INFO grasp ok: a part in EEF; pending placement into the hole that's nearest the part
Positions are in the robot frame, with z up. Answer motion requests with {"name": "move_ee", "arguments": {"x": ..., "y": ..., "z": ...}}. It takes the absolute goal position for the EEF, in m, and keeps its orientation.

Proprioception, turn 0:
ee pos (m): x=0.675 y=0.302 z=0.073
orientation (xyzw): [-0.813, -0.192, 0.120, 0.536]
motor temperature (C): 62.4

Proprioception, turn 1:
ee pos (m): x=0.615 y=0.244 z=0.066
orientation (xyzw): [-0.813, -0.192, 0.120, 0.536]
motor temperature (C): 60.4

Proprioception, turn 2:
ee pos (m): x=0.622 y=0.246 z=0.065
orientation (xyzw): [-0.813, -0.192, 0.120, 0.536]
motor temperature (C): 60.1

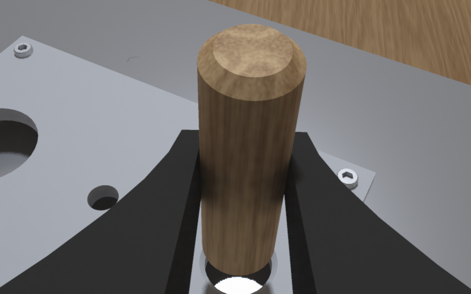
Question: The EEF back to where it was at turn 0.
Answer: {"name": "move_ee", "arguments": {"x": 0.675, "y": 0.302, "z": 0.073}}
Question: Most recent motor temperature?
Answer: 60.1 C
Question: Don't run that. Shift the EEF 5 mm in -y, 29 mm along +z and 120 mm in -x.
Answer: {"name": "move_ee", "arguments": {"x": 0.502, "y": 0.241, "z": 0.094}}
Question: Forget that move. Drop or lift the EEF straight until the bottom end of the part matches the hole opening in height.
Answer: {"name": "move_ee", "arguments": {"x": 0.622, "y": 0.246, "z": 0.055}}
